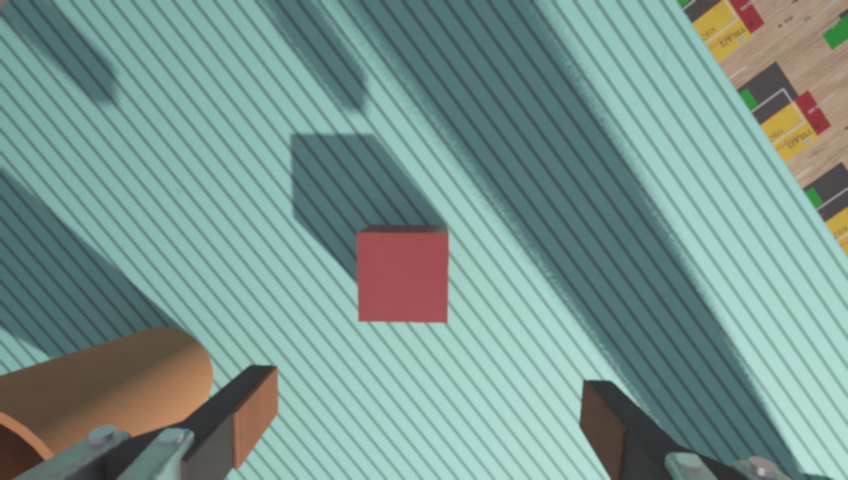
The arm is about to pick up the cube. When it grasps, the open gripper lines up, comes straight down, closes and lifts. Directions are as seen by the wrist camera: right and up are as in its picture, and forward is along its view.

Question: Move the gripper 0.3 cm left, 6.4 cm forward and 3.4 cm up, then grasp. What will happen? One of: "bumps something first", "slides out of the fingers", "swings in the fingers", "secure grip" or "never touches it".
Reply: secure grip

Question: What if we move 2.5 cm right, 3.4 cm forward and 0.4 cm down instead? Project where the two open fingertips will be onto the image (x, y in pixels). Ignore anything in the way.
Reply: (370, 368) and (611, 379)

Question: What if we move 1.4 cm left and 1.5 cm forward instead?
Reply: (255, 373) and (524, 385)

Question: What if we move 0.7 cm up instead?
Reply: (278, 368) and (580, 382)

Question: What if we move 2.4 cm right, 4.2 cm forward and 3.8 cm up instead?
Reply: (369, 264) and (599, 273)
